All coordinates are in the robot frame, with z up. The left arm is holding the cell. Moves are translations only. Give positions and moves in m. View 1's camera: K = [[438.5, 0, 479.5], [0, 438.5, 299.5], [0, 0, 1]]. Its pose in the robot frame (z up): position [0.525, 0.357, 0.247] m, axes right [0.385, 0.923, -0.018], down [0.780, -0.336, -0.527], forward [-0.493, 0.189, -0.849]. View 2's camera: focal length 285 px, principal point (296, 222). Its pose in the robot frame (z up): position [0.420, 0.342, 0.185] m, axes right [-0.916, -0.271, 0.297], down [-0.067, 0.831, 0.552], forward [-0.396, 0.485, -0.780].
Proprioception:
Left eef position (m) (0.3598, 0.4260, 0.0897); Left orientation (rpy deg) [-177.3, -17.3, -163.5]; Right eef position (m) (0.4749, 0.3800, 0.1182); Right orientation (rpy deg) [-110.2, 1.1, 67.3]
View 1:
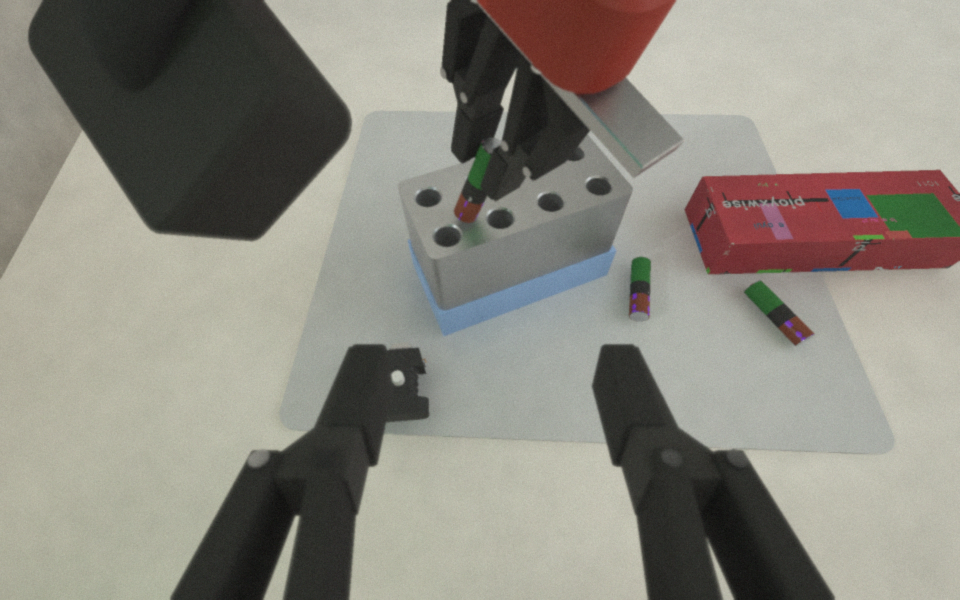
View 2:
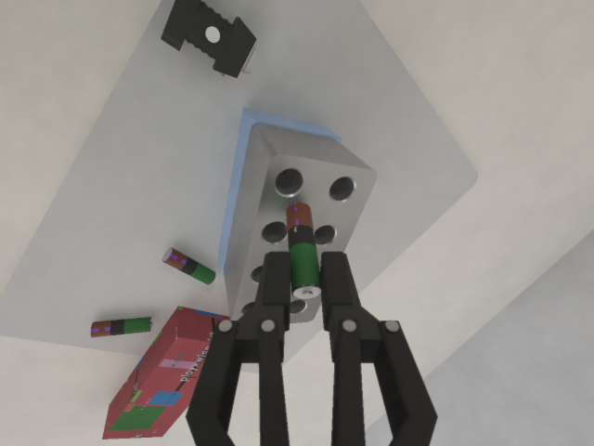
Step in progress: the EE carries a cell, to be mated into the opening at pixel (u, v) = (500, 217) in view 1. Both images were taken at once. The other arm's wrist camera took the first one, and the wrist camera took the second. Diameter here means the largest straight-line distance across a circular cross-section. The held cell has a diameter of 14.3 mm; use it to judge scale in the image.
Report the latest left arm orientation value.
[-177.3, -17.3, -163.5]
